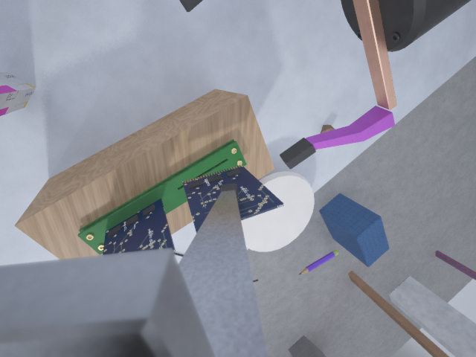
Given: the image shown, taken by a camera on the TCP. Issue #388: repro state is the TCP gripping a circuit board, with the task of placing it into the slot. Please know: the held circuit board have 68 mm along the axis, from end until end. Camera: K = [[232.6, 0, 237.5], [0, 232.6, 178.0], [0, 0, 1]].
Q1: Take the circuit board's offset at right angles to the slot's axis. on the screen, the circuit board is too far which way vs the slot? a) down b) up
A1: b
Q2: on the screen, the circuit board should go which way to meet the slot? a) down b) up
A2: a
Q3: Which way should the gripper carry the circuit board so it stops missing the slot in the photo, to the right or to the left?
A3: It should carry it to the left.
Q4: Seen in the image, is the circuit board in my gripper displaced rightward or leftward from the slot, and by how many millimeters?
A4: Rightward, 3.7 mm
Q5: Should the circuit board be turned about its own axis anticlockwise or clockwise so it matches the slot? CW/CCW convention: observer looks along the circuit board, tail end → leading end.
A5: Anticlockwise
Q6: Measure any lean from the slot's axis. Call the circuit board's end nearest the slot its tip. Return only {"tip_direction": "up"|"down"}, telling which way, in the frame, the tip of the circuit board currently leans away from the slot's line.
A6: {"tip_direction": "down"}
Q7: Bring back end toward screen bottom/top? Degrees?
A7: Toward screen bottom, 3.0°
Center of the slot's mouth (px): (203, 173)
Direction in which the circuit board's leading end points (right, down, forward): [-0.31, -0.35, 0.88]
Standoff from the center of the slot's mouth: 14.1 mm
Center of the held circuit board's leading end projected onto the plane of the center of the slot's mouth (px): (207, 167)
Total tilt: 6.1 degrees
